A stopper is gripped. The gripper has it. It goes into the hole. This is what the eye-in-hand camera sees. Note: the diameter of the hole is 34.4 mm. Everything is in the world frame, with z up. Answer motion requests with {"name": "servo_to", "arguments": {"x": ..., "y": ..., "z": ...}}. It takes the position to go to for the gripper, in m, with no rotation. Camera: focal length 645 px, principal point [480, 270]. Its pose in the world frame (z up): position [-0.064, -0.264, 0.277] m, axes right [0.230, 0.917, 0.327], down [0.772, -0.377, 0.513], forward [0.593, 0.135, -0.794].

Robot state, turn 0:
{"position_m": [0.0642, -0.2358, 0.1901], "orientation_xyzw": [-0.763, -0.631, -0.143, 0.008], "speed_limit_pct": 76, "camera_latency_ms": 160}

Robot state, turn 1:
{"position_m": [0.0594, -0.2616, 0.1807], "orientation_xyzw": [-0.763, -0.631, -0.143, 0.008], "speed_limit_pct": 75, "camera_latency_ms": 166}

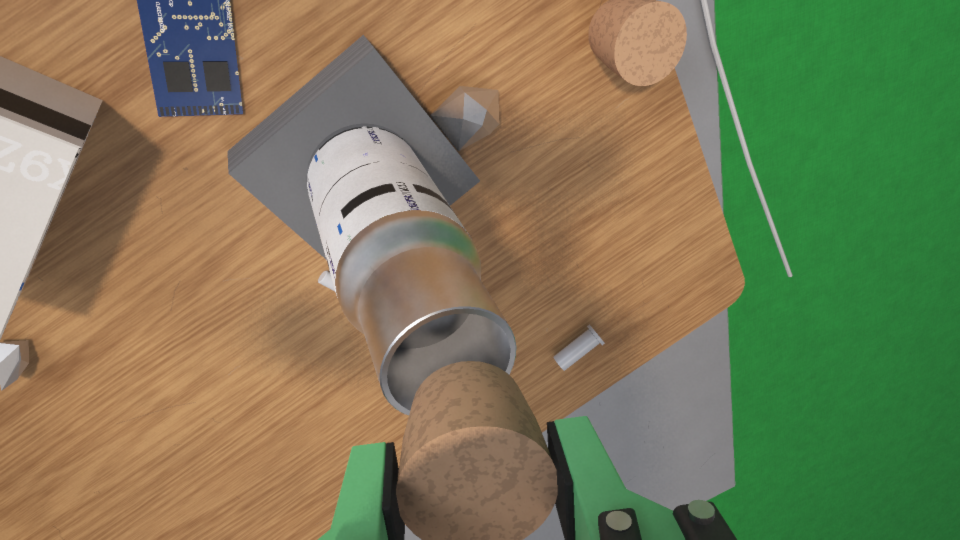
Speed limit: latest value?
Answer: 75%
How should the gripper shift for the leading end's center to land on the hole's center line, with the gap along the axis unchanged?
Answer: {"name": "servo_to", "arguments": {"x": 0.0534, "y": -0.2614, "z": 0.1807}}
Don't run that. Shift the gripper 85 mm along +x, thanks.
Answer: {"name": "servo_to", "arguments": {"x": 0.1444, "y": -0.2616, "z": 0.1807}}
